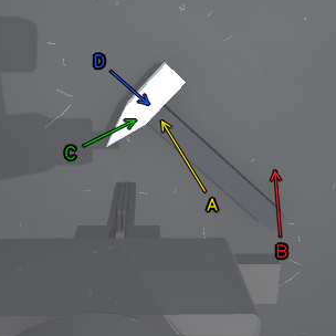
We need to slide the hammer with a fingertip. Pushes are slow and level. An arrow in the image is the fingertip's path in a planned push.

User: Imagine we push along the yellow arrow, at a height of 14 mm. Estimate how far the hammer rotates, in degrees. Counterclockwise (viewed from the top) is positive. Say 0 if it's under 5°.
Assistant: 22
